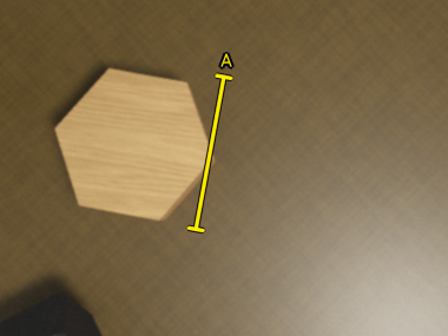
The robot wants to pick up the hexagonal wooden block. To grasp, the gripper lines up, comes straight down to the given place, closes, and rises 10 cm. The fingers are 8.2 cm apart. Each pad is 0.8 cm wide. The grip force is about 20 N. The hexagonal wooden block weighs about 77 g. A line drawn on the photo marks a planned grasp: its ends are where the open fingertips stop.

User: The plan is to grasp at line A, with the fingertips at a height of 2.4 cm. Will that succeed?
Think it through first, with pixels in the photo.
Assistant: Open fingertips: [195, 229] and [223, 76]
Way in: clear.
The fingers overlap it by 0.4 cm from their tips.
They meet a corner or a slope.
That's too steep for friction to hold.
Answer: No
